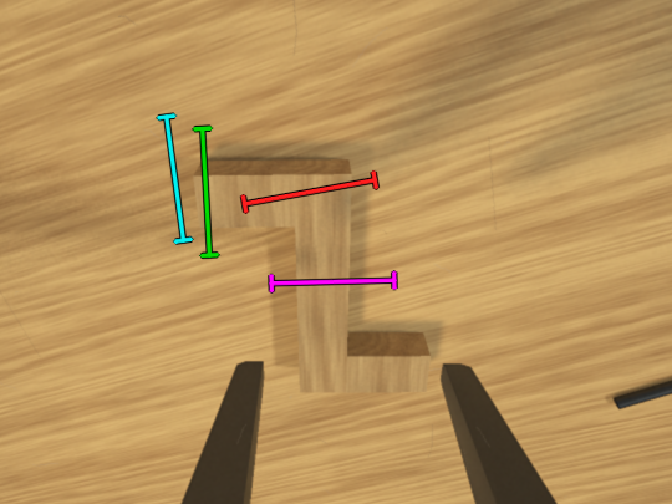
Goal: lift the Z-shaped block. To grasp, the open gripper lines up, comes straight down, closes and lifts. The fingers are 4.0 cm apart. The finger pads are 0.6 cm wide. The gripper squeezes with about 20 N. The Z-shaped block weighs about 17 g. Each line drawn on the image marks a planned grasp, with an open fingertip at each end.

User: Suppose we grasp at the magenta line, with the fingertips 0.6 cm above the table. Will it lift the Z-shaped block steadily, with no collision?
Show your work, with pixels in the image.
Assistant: Open fingertips: (271, 283) and (394, 280)
Way in: clear.
The fingers overlap it by 0.7 cm from their tips.
Width at the pads: 1.6 cm
Once gripped, the pads press on it head-on.
Weight: about 17 g
Center of mass: (322, 285), 0.1 cm horizontally from the middle of where it's gripped
The pads can hold that.
Answer: Yes.
